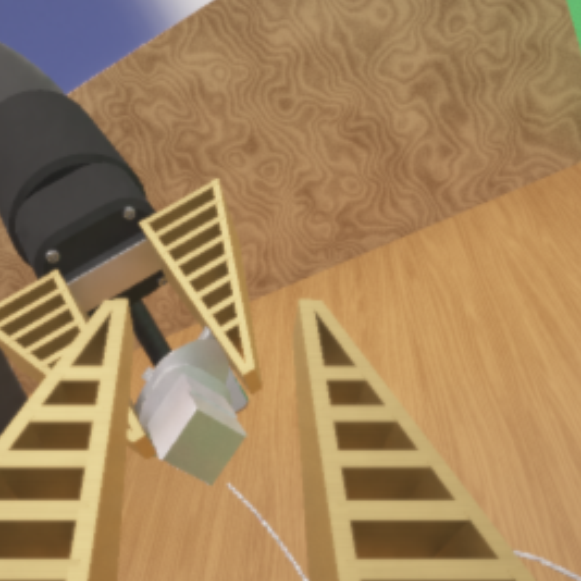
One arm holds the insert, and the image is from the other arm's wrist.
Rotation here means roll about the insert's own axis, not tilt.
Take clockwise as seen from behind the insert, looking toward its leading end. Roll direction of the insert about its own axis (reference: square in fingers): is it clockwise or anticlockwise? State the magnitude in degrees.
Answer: Clockwise, 27 deg
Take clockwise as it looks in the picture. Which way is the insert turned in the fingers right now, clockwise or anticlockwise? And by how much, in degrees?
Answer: Anticlockwise, 27 deg
